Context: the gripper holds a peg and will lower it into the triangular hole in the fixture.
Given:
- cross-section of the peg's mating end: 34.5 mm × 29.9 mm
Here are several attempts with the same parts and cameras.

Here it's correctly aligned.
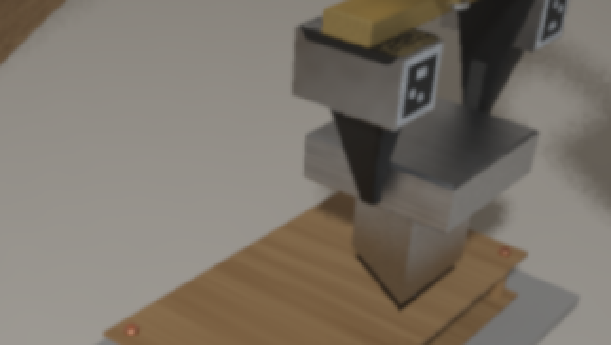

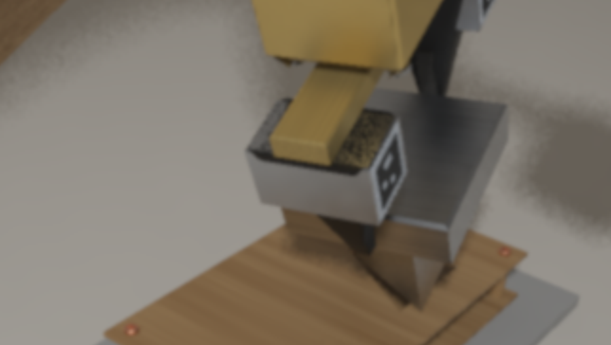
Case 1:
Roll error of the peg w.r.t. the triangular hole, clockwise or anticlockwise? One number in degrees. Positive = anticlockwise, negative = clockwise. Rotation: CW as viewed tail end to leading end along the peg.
12
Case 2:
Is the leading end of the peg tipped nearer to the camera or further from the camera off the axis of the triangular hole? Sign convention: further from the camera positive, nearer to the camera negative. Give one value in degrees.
18
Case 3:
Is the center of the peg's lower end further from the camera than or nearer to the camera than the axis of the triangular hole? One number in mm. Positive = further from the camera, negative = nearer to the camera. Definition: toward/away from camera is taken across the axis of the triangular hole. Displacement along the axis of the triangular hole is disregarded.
-2.1
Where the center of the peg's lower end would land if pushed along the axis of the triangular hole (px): [407, 278]

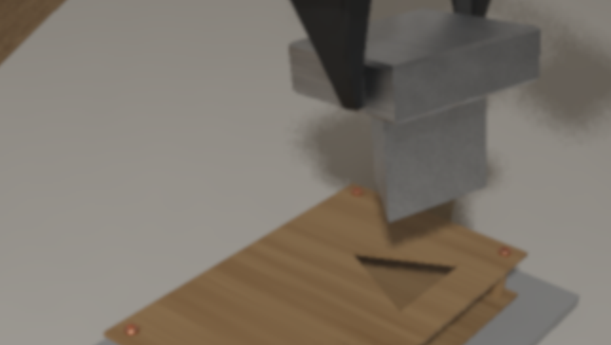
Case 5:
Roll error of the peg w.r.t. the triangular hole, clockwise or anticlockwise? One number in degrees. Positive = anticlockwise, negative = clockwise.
-19
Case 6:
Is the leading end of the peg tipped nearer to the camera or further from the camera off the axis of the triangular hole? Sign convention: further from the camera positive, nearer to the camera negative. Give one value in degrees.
-6
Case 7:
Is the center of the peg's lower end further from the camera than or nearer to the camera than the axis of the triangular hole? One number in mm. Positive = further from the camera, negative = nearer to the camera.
-2.3
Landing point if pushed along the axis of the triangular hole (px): [404, 278]

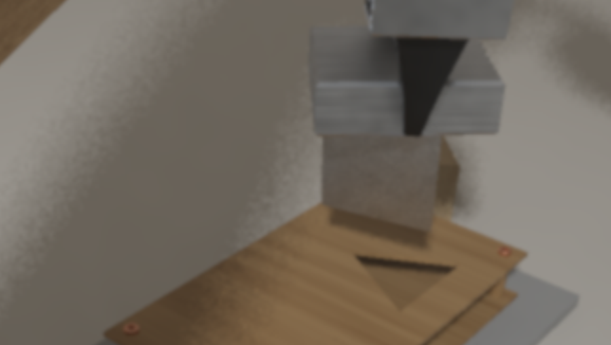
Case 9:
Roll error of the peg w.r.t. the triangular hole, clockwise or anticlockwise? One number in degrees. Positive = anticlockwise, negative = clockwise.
40
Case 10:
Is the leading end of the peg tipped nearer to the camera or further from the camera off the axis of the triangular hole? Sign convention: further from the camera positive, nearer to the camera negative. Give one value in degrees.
-2
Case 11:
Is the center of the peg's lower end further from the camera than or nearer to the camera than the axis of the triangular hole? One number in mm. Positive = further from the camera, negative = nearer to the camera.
1.8
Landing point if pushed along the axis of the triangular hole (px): [381, 268]
